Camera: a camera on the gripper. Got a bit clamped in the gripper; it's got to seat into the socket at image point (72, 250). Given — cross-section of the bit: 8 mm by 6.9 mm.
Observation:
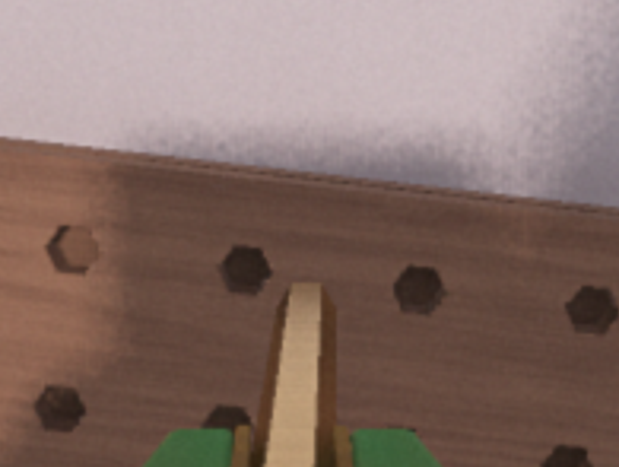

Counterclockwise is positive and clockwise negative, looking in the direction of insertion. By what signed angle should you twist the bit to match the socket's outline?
-6°

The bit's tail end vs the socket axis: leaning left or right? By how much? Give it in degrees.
0°

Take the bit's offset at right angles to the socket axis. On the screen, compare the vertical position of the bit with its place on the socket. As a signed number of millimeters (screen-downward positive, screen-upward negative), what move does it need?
-2.9 mm

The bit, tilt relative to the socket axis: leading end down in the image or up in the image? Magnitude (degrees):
1° up
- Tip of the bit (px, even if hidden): [306, 307]
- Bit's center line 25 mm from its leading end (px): [302, 359]
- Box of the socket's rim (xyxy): [46, 225, 98, 275]
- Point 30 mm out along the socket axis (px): [28, 291]
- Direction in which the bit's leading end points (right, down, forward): [0.03, -0.22, 0.98]
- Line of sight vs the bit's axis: 14°
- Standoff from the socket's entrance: 25.0 mm
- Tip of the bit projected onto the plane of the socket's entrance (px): [310, 270]
